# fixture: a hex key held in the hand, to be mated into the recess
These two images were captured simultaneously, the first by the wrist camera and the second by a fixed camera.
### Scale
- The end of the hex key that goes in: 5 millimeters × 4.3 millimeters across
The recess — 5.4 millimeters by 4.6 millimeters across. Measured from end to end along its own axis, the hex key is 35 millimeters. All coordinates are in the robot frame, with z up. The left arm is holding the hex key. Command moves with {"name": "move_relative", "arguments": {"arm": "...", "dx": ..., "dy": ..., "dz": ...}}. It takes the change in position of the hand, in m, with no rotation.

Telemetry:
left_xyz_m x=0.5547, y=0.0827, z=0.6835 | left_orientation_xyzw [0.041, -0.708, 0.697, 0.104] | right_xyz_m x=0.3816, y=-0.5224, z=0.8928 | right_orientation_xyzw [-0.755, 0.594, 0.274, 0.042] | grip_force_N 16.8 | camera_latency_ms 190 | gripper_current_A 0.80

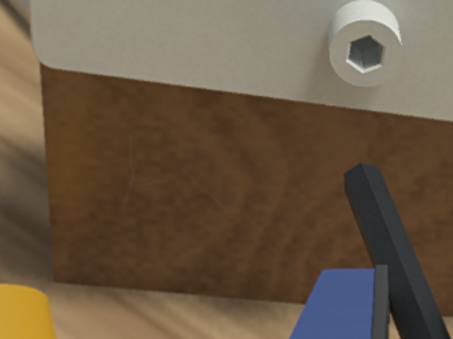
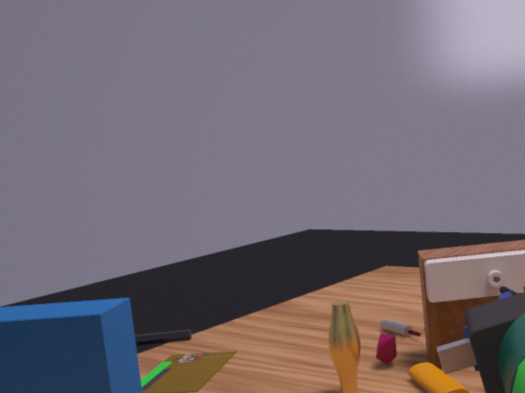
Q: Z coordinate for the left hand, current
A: 0.6835
